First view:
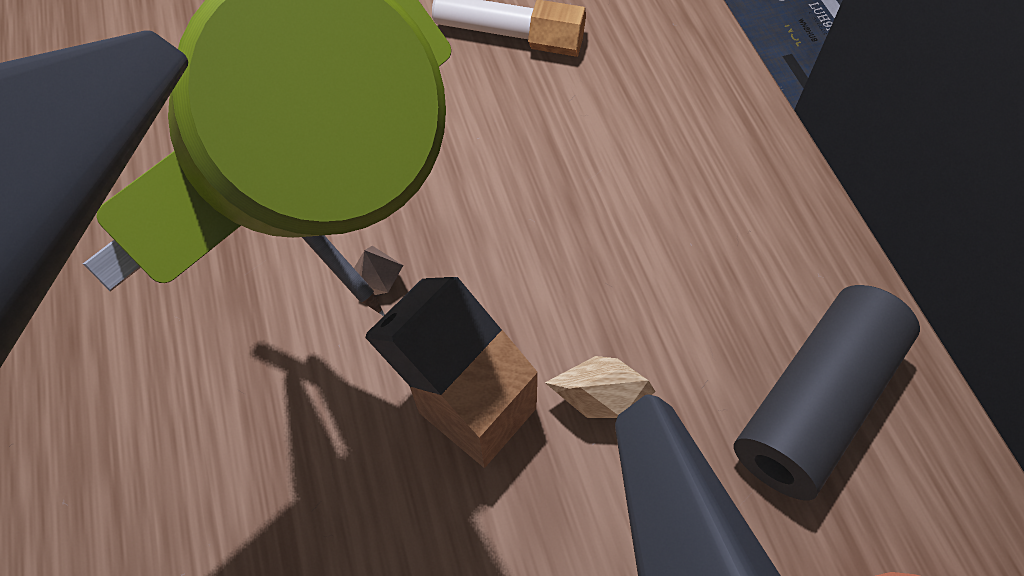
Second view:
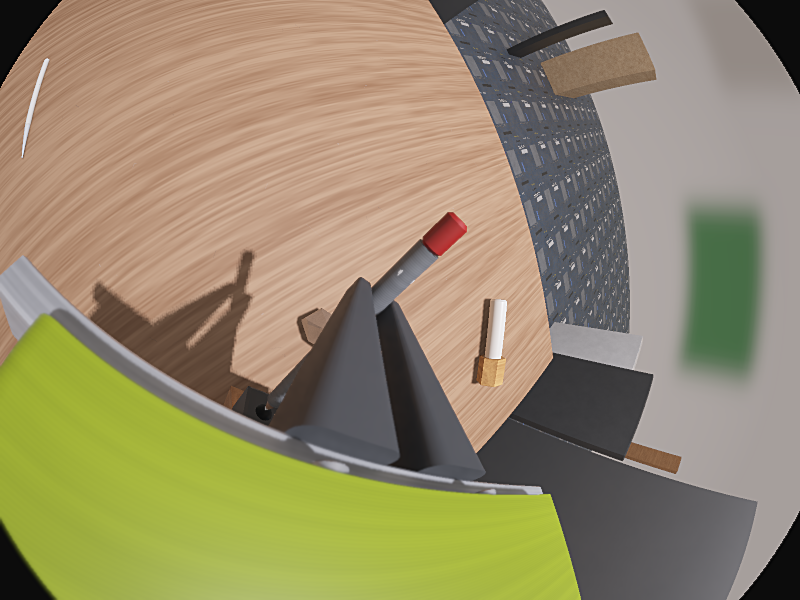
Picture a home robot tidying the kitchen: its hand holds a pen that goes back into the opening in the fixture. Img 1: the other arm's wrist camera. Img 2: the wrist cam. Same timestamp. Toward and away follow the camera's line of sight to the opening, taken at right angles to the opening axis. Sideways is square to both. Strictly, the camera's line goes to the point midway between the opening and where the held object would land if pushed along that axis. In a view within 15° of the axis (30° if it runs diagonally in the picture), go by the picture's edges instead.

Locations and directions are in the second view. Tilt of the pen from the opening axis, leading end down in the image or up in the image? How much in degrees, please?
0 deg
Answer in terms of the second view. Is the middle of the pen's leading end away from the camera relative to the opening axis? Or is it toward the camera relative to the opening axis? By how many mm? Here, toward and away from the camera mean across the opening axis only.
0.5 mm away
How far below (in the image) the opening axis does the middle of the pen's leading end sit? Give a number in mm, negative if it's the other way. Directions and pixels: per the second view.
-0.3
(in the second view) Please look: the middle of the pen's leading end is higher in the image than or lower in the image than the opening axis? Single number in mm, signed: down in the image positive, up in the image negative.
-0.3
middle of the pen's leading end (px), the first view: (384, 316)
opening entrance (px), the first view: (388, 320)
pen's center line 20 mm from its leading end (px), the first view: (352, 280)
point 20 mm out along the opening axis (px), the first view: (356, 284)
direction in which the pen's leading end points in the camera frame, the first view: [0.60, 0.74, 0.32]
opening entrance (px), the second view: (263, 412)
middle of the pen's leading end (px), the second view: (265, 409)
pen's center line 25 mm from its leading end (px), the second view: (287, 387)
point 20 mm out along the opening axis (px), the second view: (280, 395)
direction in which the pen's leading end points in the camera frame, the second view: [-0.68, 0.62, 0.39]
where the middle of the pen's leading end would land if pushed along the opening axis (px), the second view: (264, 411)
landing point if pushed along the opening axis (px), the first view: (388, 319)
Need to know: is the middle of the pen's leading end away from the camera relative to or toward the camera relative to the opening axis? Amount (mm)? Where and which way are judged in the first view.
0.6 mm away
